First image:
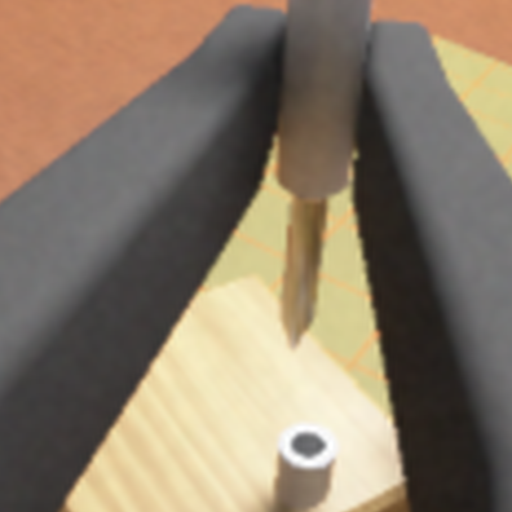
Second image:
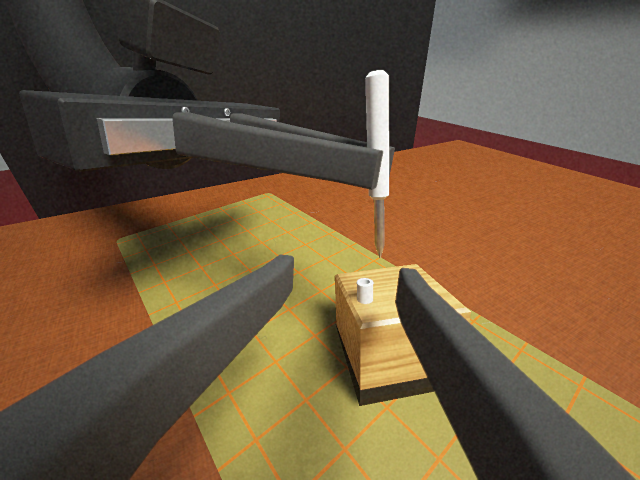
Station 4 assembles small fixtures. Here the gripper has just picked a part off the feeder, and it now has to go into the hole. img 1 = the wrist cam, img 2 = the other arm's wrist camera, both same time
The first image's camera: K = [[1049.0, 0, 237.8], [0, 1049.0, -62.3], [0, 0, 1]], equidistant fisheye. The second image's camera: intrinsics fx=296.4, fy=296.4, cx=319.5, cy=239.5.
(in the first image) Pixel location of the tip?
(293, 350)
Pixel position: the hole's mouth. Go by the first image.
(308, 444)
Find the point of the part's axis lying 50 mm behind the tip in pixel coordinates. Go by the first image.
(321, 90)
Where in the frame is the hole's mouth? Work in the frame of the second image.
(364, 281)
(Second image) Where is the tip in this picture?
(379, 258)
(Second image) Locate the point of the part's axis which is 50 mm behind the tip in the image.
(378, 167)
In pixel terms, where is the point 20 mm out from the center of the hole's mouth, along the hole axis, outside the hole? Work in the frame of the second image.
(365, 249)
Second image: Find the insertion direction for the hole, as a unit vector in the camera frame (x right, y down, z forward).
[0.05, 0.94, 0.35]
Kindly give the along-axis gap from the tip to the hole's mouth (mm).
14.6 mm
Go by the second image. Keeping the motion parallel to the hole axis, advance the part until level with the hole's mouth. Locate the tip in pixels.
(379, 280)
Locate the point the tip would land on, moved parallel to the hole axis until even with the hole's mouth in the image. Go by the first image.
(286, 409)
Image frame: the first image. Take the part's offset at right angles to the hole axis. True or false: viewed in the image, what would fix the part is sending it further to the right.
True
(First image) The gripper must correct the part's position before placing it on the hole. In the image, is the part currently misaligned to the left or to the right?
To the left
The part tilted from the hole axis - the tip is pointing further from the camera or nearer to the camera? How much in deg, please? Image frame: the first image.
further, 2°
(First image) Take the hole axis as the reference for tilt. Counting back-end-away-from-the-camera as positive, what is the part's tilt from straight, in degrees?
-2 degrees
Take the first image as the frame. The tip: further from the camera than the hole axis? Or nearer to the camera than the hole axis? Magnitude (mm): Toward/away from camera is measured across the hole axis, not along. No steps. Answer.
further, 7.3 mm
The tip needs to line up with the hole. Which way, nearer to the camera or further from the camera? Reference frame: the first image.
nearer
